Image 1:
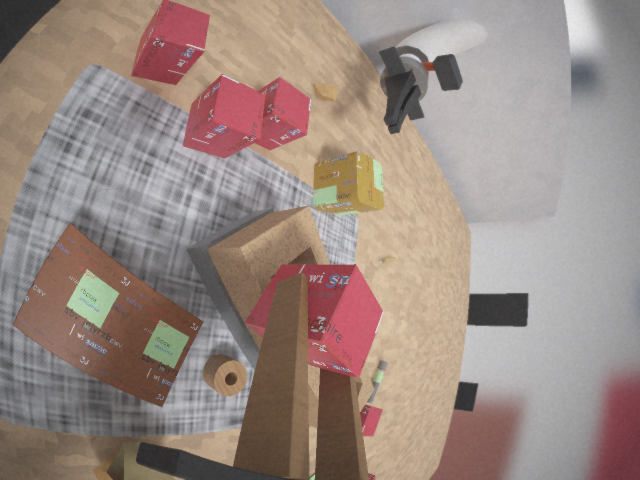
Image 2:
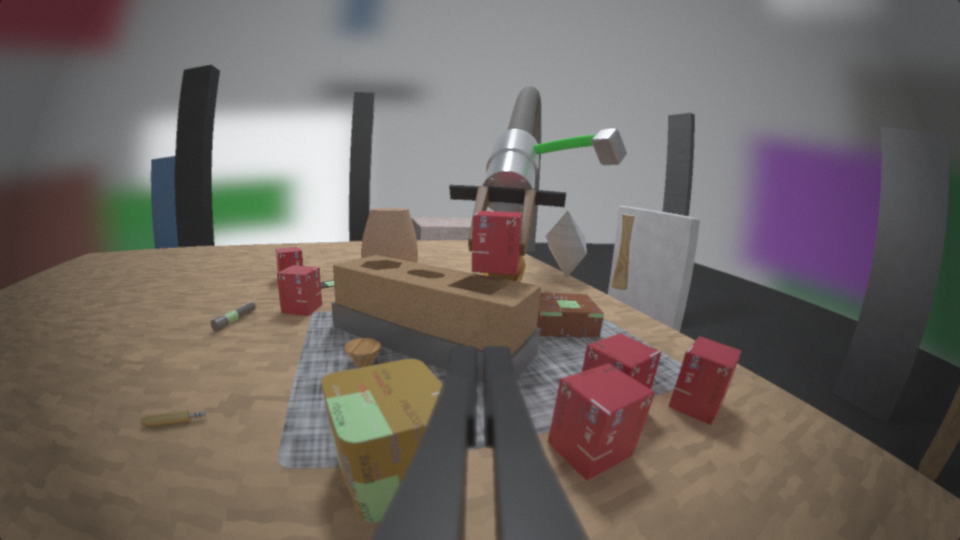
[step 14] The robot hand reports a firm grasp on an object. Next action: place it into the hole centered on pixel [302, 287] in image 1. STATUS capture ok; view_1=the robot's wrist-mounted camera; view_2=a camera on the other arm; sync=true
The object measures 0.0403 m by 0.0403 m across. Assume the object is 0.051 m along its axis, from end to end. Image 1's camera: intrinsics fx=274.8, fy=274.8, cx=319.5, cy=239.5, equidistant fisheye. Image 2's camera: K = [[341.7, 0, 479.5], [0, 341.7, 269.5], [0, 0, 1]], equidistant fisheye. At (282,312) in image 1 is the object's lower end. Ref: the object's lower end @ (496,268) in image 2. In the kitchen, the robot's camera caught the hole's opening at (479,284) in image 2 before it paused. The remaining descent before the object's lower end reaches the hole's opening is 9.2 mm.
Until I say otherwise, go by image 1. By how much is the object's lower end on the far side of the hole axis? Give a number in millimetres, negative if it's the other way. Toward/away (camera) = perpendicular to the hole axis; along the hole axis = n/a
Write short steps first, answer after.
Image 1: leading end at (282,312), hole at (302,287)
Image 2: leading end at (496,268), hole at (479,284)
Let g be the gap along the axis, d the offset away from image 1's camera, and s the offset downward in image 1
s ≈ 17.5 mm
In image 1 it looks -10.5 mm out along the axis: 0.73 g + 0.69 d - 0.04 s = -10.5
In image 2 it looks 16.1 mm out along the axis: 0.96 g - 0.11 d + 0.26 s = 16.1
Solving: g = 9.3 mm, d = -24.0 mm
Answer: -24.0
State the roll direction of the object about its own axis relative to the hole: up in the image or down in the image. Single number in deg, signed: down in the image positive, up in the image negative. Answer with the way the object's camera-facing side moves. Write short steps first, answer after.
Across its leading end, its midline runs from (266,340) to (297,287)
Matched to the hole, that would run from (261,333) to (302,294)
So it's rolled about 19° down in the image
Answer: 19
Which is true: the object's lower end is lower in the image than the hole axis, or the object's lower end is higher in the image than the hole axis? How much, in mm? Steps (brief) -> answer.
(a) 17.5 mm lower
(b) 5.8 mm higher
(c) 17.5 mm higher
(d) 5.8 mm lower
Leading end at (282,312), hole at (302,287)
Gap along the axis ≈ 9.2 mm
Pushed straight in, it lands at (272,310)
Its miss has a component of 27.2 px down in the image
Scale that way ≈ 1.55 px/mm
Offset = 27.2 / 1.55 = 17.5 mm
Answer: a
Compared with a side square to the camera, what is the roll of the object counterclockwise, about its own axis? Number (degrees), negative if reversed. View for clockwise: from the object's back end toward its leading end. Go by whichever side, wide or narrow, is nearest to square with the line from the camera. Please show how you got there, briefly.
Across its leading end, its midline runs from (266,340) to (297,287)
Square to the camera, that would run from (277,345) to (288,280)
So it's rolled about 27° clockwise
Answer: -27
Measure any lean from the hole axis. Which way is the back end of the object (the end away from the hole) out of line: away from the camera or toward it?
Away from the camera
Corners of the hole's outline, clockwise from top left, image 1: (270,277), (310,246), (328,295), (295,330)
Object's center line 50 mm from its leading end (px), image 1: (357,324)
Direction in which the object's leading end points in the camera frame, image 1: [-0.79, 0.06, 0.62]
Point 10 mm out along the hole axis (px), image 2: (479,273)
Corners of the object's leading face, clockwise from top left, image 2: (479,262), (518,264), (516,275), (472,272)
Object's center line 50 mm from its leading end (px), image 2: (498,214)
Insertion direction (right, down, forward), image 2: [-0.05, 0.97, 0.24]
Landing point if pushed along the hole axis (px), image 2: (495,277)
